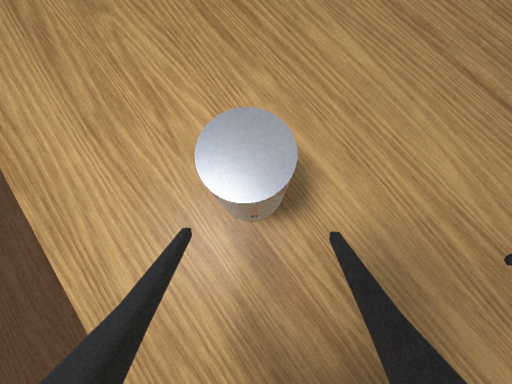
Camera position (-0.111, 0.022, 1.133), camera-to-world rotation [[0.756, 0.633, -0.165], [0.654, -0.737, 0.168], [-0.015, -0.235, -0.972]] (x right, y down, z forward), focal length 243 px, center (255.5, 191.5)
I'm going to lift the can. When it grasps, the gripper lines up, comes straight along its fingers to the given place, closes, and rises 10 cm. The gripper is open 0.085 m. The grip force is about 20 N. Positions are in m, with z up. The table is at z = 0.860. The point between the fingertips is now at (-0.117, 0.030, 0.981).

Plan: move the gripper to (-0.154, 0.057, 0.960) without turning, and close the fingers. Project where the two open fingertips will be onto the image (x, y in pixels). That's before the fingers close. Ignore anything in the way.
(189, 174) and (303, 176)

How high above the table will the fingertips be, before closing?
0.100 m

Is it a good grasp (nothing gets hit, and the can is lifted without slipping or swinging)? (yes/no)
yes

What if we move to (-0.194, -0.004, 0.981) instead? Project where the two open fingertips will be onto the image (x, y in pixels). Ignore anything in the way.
(70, 194) and (200, 197)

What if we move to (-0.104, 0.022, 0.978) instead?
(199, 256) and (337, 260)
